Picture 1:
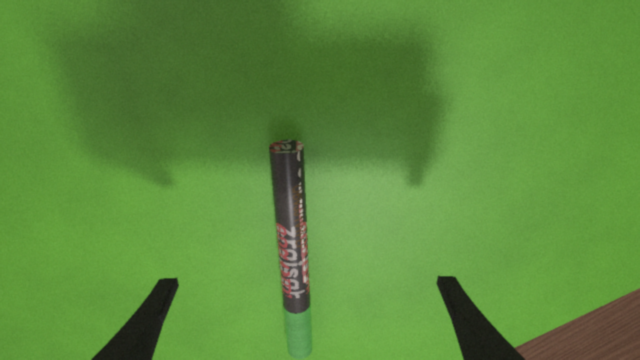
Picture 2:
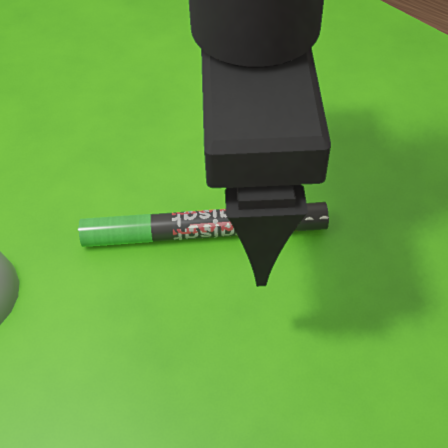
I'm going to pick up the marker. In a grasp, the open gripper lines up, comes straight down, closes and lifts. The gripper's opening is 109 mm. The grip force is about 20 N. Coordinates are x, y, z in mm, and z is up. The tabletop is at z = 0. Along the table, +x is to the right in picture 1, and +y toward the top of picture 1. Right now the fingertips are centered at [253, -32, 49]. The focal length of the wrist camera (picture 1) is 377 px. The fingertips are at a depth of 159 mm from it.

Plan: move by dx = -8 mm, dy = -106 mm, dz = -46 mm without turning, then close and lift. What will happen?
The fingers miss it, and close on air.

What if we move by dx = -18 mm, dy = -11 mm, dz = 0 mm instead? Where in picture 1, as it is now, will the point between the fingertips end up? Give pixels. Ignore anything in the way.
[267, 300]

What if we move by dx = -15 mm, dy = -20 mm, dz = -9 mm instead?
[277, 299]
